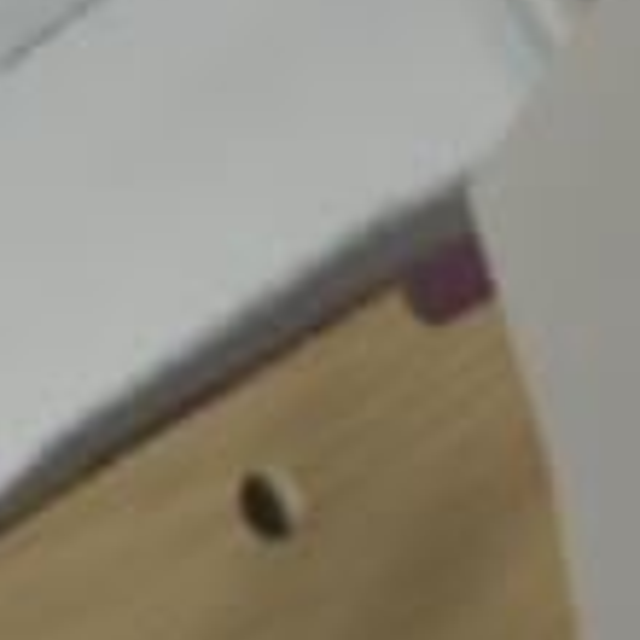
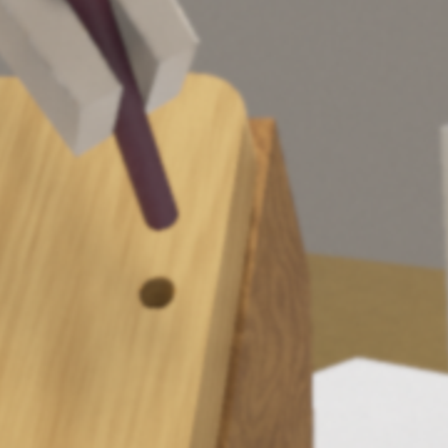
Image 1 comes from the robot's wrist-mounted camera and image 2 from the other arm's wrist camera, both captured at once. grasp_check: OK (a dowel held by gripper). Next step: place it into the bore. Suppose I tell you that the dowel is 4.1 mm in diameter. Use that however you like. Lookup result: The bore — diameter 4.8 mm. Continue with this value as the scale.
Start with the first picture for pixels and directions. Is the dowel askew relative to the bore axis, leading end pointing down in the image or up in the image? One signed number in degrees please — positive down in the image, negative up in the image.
0
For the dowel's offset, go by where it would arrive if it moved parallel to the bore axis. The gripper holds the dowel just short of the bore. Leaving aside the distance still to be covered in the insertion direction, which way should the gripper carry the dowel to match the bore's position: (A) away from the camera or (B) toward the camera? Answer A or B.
B
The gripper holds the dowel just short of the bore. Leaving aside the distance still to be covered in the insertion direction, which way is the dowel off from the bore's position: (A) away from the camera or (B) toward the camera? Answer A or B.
A
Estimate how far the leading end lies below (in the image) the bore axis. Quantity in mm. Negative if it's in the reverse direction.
-6.6
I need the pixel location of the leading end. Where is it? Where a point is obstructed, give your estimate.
(429, 296)
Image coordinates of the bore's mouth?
(270, 504)
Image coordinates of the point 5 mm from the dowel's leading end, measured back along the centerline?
(471, 271)
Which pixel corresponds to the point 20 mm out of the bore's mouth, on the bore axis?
(420, 427)
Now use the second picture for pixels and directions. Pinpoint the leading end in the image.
(161, 216)
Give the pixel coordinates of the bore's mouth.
(156, 293)
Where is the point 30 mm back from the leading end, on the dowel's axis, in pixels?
(97, 27)
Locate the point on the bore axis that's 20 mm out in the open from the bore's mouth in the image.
(121, 196)
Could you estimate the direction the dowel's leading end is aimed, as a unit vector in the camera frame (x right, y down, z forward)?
[0.18, 0.76, 0.62]
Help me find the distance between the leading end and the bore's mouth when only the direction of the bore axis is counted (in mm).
22.4 mm
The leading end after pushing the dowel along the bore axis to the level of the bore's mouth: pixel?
(199, 326)
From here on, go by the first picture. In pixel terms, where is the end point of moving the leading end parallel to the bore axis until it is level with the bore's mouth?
(265, 393)
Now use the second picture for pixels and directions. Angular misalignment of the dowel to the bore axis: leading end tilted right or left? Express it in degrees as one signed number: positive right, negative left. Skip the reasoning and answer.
0
